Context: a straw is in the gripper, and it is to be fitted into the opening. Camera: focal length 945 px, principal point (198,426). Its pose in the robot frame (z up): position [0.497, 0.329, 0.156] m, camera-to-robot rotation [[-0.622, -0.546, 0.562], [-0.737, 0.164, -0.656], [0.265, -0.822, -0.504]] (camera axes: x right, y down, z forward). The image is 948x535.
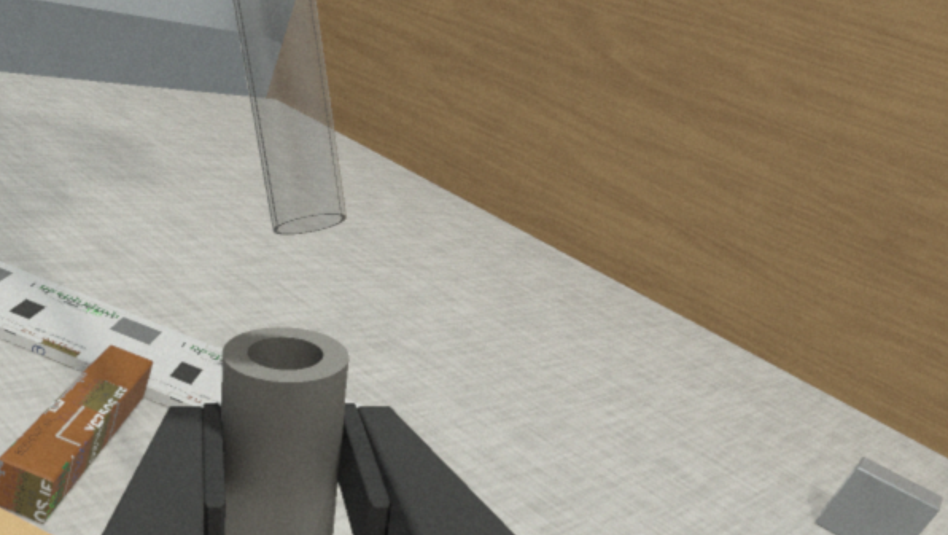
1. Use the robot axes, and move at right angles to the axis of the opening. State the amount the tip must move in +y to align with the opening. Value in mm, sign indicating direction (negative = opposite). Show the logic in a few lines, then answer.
Move right ≈ -1.9 mm, along [-0.70, -0.66, 0.27]
Move away from the camera ≈ -0.9 mm, along [0.69, -0.73, 0.00]
y: -1.9 × -0.66 + -0.9 × -0.73 = 1.9 mm
So: 1.9

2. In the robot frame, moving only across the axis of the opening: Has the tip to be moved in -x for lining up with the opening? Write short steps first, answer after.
Move right ≈ -1.9 mm, along [-0.70, -0.66, 0.27]
Move away from the camera ≈ -0.9 mm, along [0.69, -0.73, 0.00]
x: -1.9 × -0.7 + -0.9 × 0.69 = 0.7 mm
So: no

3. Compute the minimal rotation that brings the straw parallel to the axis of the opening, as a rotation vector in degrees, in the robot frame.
[5, -12, 1]

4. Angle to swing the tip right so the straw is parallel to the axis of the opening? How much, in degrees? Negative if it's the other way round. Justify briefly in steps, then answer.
Tip at (309,223)
20 mm back along its center line: (278,29)
If it were straight, that would be at (321,26)
The difference has a component of 42.7 px left
At about 10.06 px/mm, that's 42.7 / 10.06 = 4.2 mm
Its back end leans asin(4.2 / 20) = 12° that way, so its tip points right
So: -12

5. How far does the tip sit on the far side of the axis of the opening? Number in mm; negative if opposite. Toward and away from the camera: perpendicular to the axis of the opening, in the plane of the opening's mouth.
0.9

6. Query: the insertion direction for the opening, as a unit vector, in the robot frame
[-0.19, -0.19, -0.96]
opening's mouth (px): (285,353)
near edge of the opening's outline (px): (283,370)
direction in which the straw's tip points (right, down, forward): [0.20, 0.90, 0.39]
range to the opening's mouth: 11.1 cm
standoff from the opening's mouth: 15.3 mm
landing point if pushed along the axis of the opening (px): (301,350)
